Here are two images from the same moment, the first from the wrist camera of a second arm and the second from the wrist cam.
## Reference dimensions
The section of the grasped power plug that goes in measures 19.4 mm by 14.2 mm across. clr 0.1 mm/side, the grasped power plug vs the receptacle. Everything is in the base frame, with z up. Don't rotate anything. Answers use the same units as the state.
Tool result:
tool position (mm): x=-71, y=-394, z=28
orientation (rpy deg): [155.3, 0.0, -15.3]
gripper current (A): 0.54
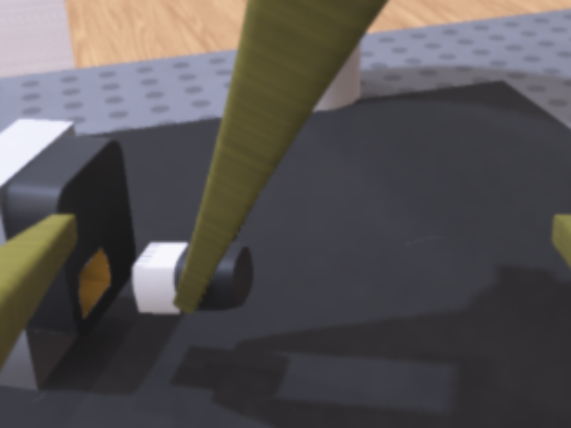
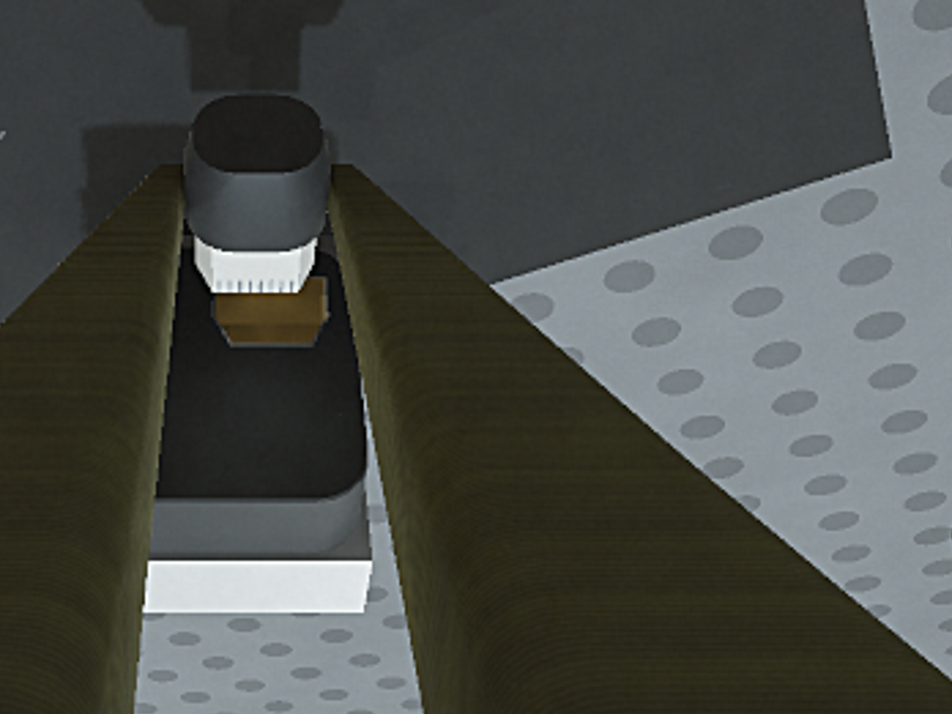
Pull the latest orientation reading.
[155.3, 0.0, -15.3]
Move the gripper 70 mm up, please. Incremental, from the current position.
x=0, y=0, z=70
